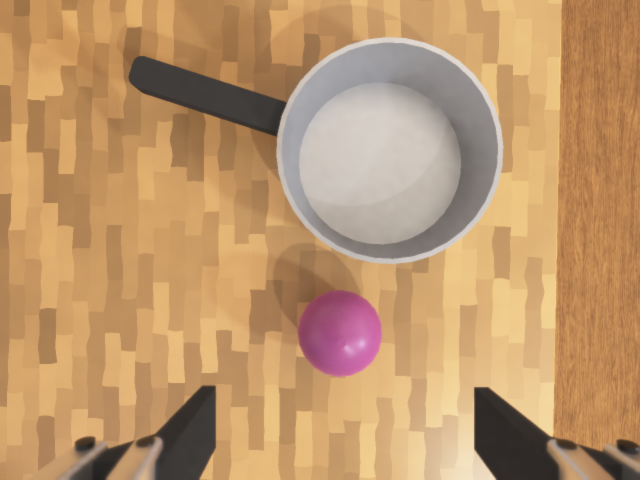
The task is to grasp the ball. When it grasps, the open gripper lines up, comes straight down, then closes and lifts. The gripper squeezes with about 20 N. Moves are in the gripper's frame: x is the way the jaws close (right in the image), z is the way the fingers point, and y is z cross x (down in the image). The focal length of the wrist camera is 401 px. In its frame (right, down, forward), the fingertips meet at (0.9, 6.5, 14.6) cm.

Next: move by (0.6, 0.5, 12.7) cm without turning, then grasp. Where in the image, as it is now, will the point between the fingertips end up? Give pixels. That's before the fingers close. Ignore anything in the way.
(343, 341)

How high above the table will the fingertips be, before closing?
5.1 cm

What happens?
It slips out of the fingers as they lift.

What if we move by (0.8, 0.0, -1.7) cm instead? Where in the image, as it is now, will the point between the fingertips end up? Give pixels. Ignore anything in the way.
(373, 440)

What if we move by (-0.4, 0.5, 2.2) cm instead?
(332, 406)

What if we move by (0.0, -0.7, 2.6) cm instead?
(341, 375)

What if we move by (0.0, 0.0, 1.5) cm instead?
(342, 401)
